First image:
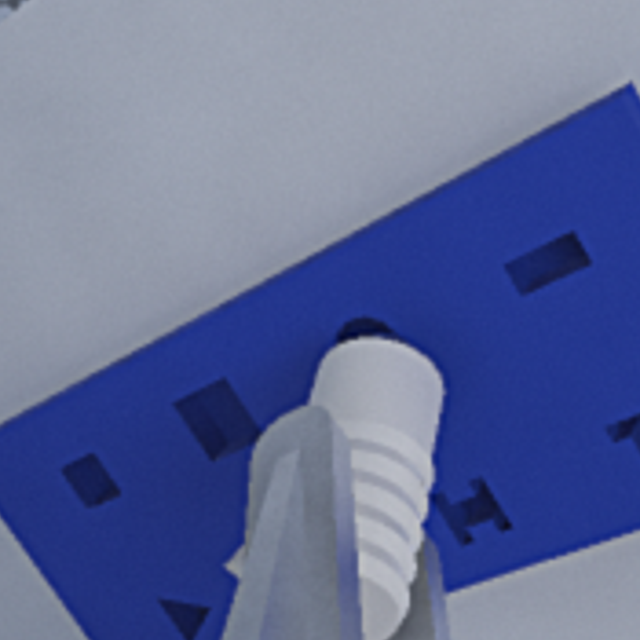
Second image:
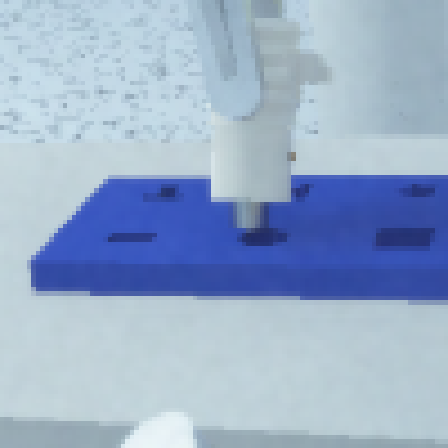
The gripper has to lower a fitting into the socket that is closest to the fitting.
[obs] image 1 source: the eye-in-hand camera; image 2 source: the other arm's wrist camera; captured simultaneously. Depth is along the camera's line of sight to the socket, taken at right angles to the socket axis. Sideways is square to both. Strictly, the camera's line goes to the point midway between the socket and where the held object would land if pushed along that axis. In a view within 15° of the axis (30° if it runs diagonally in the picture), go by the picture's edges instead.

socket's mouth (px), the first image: [368, 349]
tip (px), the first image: [388, 353]
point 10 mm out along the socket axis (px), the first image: [342, 381]
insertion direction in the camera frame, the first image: [0.37, -0.43, 0.83]
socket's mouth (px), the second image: [263, 237]
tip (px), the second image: [249, 228]
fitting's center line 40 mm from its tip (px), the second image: [256, 32]
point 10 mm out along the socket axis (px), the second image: [260, 192]
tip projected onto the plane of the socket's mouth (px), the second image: [249, 235]
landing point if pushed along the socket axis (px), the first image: [391, 348]
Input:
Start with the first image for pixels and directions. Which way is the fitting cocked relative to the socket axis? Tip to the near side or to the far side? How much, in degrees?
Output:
near side, 10 deg
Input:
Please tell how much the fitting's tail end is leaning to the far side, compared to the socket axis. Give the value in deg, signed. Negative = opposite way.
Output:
10
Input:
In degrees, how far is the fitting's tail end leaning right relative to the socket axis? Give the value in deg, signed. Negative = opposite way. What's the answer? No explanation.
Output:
17
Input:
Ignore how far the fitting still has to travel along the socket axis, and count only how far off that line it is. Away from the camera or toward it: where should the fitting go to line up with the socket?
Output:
Away from it
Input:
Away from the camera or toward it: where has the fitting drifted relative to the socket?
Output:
Toward it
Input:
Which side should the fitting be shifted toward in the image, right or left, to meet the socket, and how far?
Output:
Left, 2.4 mm
